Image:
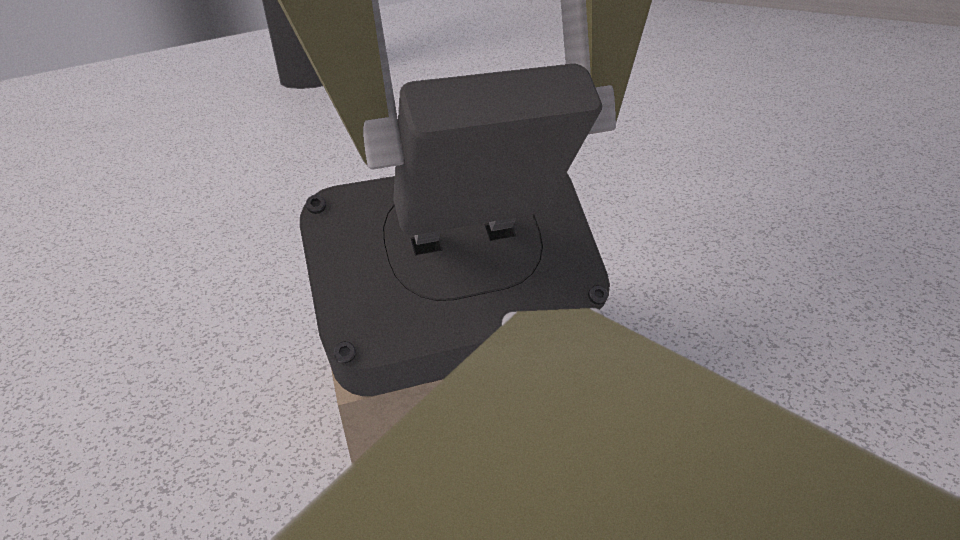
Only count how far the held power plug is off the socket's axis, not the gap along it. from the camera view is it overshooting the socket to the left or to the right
to the left
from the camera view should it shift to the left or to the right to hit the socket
to the right
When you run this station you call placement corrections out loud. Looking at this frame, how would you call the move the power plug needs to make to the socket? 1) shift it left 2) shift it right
2
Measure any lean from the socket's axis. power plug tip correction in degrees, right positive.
2
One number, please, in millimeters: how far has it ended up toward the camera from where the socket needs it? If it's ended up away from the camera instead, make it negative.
-1 mm
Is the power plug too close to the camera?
No.
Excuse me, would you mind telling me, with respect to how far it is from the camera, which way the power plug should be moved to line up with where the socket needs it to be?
Nearer the camera
